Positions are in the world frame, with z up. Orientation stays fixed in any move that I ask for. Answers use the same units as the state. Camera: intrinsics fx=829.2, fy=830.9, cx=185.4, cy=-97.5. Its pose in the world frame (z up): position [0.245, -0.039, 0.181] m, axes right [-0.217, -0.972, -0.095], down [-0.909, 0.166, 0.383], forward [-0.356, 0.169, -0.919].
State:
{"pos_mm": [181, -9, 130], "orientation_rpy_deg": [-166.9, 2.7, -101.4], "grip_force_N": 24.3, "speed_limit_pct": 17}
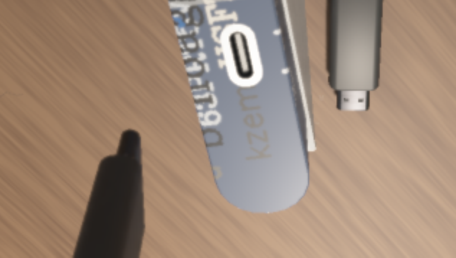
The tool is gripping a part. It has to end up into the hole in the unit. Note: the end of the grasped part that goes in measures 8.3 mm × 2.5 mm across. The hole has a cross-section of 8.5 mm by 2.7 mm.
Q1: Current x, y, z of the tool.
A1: [181, -9, 130]
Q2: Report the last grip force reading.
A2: 24.3 N
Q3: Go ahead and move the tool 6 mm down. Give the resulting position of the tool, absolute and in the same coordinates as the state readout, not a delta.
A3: [181, -9, 124]
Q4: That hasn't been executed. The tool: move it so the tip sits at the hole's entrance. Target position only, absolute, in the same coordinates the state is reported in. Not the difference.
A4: [178, -22, 106]
